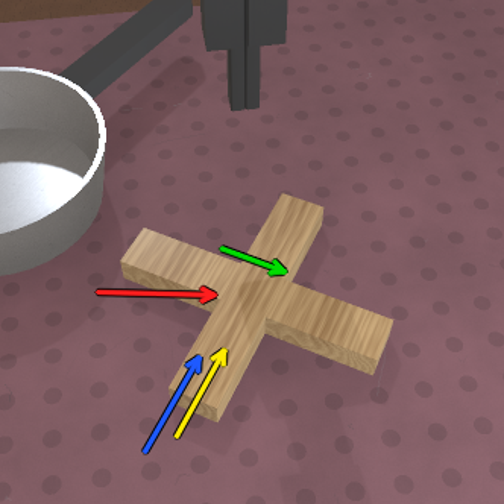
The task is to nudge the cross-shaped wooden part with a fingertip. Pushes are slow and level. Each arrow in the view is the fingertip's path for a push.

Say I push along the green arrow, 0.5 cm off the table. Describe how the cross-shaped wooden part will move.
It slides, and turns clockwise by about 20° (seen from above).
